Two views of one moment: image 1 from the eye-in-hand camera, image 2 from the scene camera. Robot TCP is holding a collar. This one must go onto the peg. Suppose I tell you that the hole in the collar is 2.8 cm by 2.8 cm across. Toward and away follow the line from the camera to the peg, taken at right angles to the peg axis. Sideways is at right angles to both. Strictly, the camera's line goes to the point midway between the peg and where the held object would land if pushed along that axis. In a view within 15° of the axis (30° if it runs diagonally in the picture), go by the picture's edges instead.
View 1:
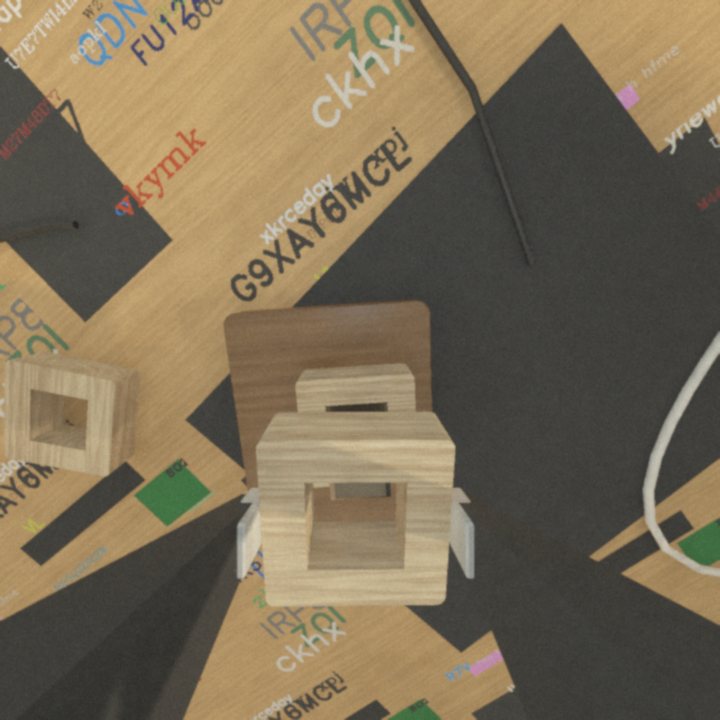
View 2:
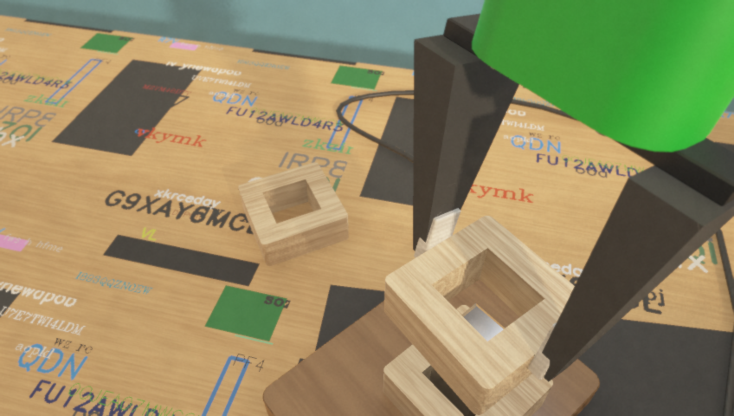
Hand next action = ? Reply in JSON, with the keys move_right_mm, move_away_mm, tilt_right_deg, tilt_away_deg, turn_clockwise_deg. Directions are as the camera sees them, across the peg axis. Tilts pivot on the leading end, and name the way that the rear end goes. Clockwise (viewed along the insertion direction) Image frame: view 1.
{"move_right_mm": 1.4, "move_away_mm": 0.3, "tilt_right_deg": -1, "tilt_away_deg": 0, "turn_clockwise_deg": -4}

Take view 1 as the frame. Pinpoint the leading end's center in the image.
(355, 485)

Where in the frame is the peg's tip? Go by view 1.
(359, 474)

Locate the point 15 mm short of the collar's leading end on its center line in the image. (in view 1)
(355, 515)

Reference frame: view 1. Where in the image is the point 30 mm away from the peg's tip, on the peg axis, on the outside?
(360, 534)

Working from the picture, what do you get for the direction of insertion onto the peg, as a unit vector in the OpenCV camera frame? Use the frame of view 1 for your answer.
[0.00, -0.21, 0.98]

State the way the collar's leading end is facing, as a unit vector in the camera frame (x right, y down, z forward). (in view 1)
[-0.01, -0.21, 0.98]

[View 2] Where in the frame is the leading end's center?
(479, 321)

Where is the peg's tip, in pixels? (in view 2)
(478, 334)

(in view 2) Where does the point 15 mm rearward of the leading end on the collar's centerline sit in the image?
(485, 299)

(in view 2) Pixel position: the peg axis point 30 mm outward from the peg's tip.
(490, 290)

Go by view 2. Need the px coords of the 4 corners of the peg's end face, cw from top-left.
(444, 332), (476, 306), (512, 337), (480, 365)

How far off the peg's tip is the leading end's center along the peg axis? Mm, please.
7.2 mm

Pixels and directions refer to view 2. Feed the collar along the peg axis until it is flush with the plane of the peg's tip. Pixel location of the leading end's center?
(476, 331)

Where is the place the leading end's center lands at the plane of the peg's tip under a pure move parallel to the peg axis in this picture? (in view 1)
(355, 473)

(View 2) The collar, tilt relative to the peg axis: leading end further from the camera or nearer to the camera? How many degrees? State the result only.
0.4° further
